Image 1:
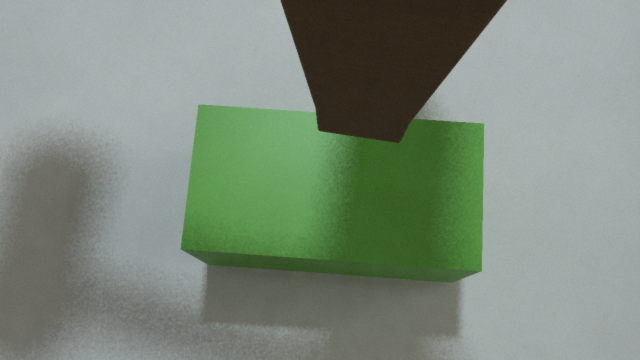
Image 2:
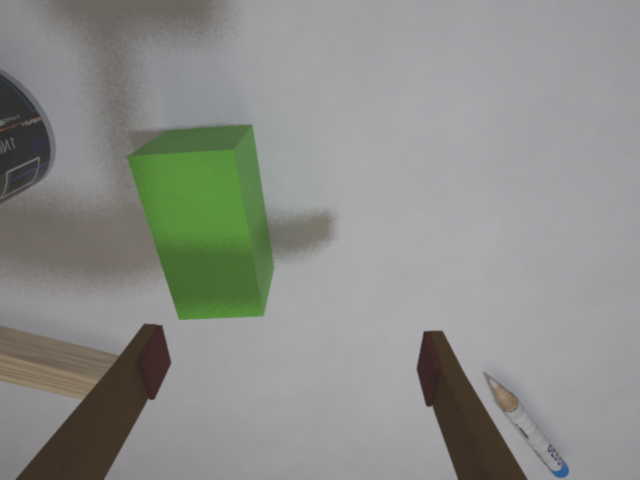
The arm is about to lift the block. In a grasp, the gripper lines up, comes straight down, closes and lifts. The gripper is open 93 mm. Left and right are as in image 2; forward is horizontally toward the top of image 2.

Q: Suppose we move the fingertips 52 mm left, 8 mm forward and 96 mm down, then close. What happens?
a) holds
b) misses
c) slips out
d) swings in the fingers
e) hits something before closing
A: a

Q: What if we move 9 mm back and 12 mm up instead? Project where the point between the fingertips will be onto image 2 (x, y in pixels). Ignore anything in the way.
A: (291, 391)

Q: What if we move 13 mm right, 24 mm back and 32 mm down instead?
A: (327, 334)

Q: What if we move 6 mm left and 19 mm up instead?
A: (269, 389)

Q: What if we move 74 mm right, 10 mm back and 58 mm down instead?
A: (446, 280)
